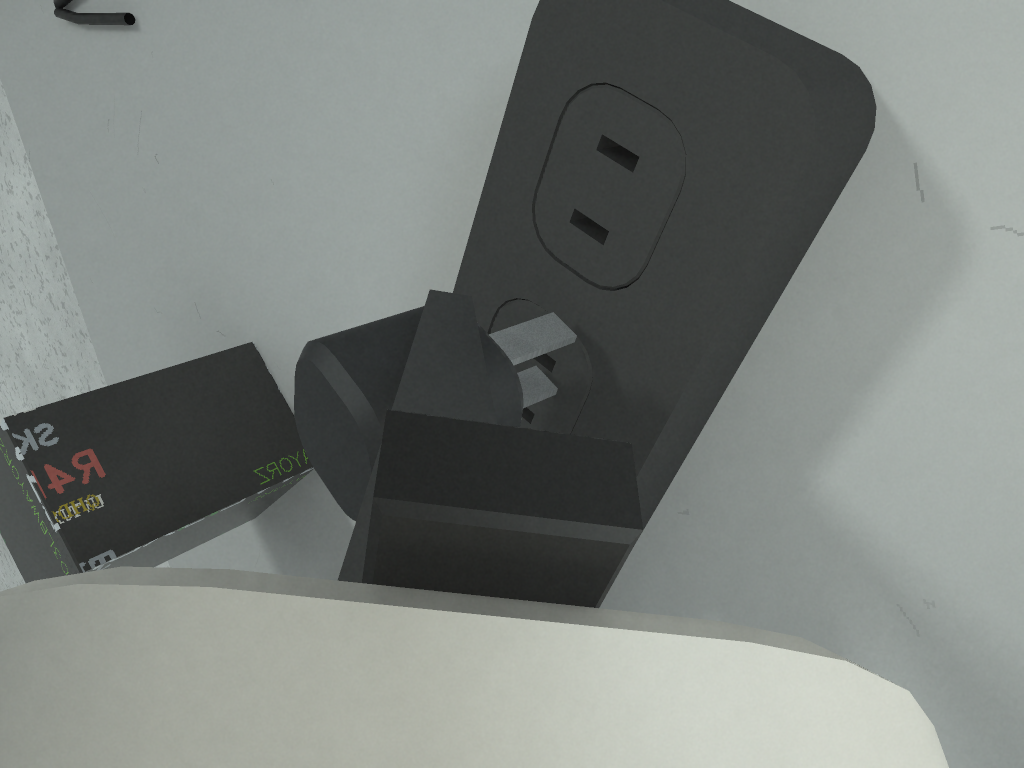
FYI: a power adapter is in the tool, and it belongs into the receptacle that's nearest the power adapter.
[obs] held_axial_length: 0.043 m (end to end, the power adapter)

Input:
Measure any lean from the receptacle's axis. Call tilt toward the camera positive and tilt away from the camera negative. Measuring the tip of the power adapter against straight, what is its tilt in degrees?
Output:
+11°
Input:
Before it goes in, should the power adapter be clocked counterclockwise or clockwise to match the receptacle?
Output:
counterclockwise
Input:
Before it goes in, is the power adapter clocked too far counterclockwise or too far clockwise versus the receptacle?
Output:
clockwise
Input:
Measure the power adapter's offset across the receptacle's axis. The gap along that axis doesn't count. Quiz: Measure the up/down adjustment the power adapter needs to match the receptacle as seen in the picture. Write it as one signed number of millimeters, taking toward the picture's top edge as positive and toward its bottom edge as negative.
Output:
-2.5 mm
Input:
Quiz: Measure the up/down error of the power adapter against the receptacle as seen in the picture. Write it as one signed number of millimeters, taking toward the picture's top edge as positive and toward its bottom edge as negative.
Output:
+2.5 mm
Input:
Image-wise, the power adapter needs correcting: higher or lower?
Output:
Lower
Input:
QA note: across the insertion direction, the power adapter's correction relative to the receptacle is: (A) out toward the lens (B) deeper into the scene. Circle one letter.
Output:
B
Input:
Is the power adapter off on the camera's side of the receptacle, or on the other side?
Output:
the camera's side
